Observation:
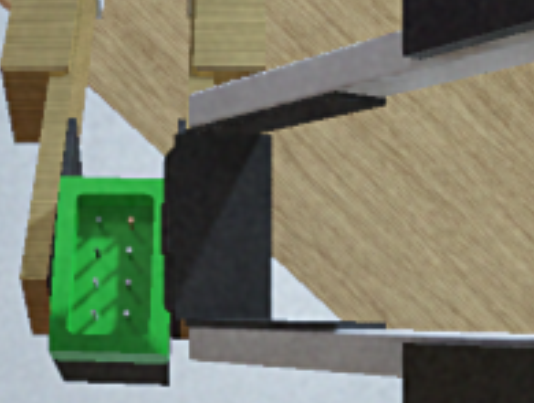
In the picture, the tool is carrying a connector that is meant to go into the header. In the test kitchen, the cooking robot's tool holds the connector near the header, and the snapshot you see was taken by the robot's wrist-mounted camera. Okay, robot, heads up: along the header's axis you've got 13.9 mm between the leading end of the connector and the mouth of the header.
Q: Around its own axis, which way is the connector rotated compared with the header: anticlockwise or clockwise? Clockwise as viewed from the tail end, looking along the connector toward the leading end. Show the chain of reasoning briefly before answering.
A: Across its leading end, its midline runs from [206, 313] to [206, 152]
Matched to the header, that would run from [201, 313] to [210, 152]
So it's rolled about 3° anticlockwise
So: Anticlockwise

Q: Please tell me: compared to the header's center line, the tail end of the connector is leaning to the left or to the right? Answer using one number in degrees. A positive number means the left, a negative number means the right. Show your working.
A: Leading end at [206, 233]
10 mm back along its center line: [218, 228]
If it were straight, that would be at [207, 210]
The difference has a component of 9.1 px to the right
At about 6.4 px/mm, that's 9.1 / 6.4 = 1.4 mm
Its tail end leans asin(1.4 / 10) = 8° that way, so its leading end points to the left
So: -8

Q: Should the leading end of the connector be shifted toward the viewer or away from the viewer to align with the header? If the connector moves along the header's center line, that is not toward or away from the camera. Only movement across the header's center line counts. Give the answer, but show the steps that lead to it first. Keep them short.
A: Leading end at [206, 233], header at [111, 262]
Gap along the axis ≈ 13.9 mm
Pushed straight in, it lands at [204, 261]
Its miss has a component of 6.3 px toward the viewer
Scale that way ≈ 5.2 px/mm
Offset = 6.3 / 5.2 = 1.2 mm
So: Away

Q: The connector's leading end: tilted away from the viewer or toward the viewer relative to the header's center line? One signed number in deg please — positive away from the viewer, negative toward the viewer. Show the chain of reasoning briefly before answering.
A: Leading end at [206, 233]
10 mm back along its center line: [218, 228]
If it were straight, that would be at [207, 210]
The difference has a component of 18.0 px toward the viewer
At about 5.91 px/mm, that's 18.0 / 5.91 = 3.0 mm
Its tail end leans asin(3.0 / 10) = 17° that way, so its leading end points away from the viewer
So: 17

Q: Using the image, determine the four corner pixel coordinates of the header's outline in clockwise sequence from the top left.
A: [76, 192], [155, 194], [149, 336], [66, 333]

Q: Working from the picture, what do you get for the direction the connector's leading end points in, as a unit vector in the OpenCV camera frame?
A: [-0.06, 0.00, 1.00]

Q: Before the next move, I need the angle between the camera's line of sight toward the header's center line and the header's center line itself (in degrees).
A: 20

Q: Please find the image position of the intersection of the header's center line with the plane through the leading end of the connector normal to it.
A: [105, 234]

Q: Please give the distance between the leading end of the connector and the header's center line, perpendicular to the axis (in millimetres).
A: 16.9
